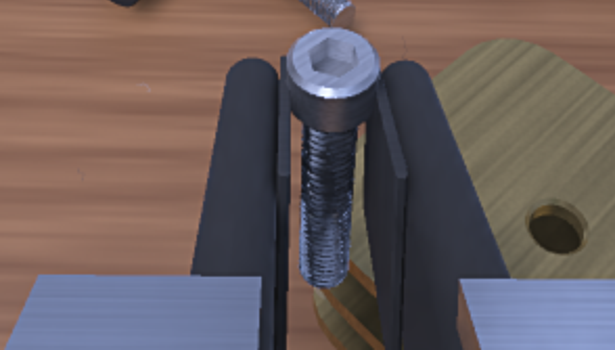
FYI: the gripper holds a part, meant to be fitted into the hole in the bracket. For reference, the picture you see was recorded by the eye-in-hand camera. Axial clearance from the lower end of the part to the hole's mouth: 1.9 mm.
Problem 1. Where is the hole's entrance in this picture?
(557, 226)
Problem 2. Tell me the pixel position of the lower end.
(323, 267)
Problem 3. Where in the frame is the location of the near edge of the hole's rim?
(555, 250)
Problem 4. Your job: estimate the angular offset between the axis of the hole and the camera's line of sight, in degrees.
35 degrees
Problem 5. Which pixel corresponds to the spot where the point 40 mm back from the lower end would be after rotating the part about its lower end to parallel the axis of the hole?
(330, 102)
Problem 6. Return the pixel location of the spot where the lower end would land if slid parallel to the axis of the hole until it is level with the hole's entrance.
(323, 273)
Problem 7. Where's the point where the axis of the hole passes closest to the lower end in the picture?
(559, 219)
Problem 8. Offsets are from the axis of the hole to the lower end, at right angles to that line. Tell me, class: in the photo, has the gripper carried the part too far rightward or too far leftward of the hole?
It has carried it too far leftward.
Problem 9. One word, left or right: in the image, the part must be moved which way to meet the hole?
right
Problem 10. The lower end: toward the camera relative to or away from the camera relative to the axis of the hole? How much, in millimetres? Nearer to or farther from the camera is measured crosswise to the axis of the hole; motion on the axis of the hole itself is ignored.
Toward, 18.8 mm
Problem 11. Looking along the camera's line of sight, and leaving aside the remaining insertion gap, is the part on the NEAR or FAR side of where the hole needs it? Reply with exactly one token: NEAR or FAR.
NEAR
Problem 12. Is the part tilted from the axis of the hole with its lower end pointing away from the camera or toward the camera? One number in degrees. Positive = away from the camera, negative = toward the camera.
-2
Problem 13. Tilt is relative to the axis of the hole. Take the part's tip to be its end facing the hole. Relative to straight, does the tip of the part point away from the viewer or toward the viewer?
toward
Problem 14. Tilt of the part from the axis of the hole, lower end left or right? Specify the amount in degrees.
0 degrees
